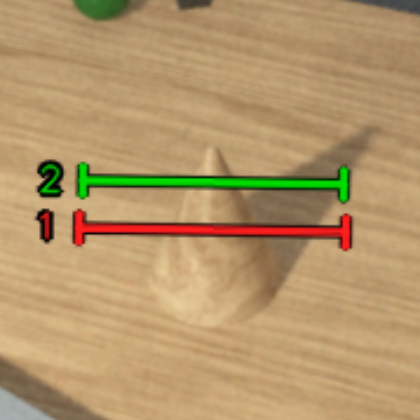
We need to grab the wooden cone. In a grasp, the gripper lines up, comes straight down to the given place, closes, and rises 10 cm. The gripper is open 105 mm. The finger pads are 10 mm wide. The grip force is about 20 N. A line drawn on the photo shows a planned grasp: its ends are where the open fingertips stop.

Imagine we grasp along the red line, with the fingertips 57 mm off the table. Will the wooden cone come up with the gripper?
No
